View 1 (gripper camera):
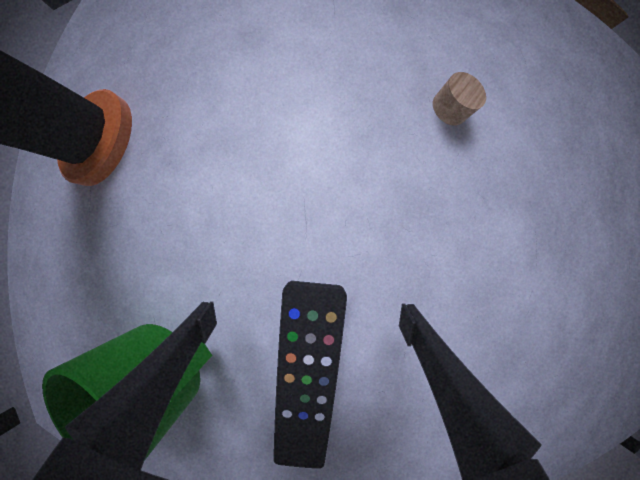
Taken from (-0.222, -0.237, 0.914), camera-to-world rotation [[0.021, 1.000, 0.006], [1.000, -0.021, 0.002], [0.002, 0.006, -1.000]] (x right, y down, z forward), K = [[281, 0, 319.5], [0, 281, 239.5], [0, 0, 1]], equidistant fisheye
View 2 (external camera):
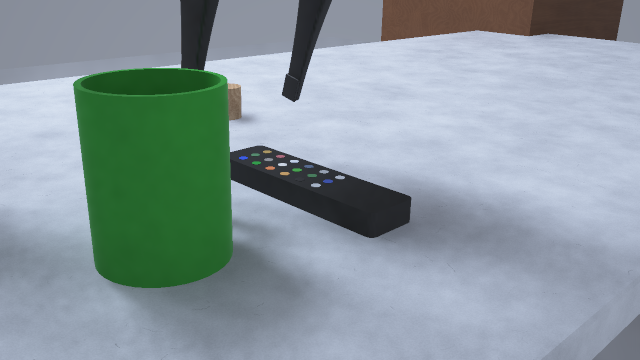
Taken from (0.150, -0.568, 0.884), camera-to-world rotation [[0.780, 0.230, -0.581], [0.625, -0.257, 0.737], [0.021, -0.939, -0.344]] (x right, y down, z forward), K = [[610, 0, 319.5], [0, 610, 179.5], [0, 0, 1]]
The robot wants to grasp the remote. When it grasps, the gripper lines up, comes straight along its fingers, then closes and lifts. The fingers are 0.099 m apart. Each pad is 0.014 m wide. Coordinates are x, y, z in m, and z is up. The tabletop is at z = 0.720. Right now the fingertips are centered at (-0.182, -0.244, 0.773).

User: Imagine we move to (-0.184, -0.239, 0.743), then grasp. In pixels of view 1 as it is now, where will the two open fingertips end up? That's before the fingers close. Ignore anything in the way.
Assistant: (239, 298) and (394, 299)

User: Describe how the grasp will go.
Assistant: The fingers miss it, and close on air.

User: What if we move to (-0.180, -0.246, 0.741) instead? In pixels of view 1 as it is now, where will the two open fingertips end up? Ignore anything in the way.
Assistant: (229, 303) and (382, 305)

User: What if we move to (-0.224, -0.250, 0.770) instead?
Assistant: (204, 235) and (389, 235)

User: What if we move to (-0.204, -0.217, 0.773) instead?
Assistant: (261, 273) and (446, 272)

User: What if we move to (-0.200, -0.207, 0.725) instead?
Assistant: (291, 270) and (431, 269)

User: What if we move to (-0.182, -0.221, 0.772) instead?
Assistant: (257, 313) and (438, 310)

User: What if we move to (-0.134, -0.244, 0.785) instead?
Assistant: (218, 400) and (400, 403)

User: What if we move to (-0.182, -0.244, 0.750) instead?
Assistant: (228, 303) and (389, 305)
